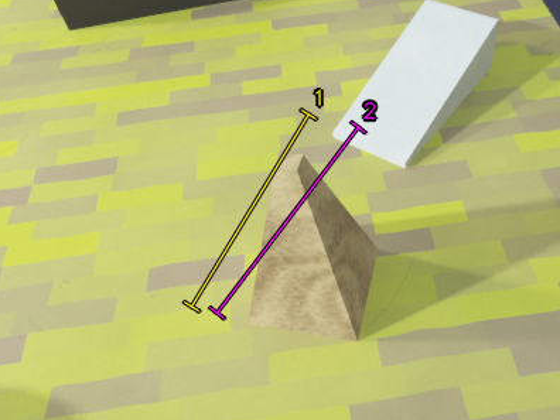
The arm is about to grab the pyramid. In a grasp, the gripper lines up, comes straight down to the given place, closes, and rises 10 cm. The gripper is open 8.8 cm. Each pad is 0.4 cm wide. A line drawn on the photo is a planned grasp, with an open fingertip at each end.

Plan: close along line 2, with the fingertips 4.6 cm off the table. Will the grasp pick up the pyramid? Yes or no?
Yes
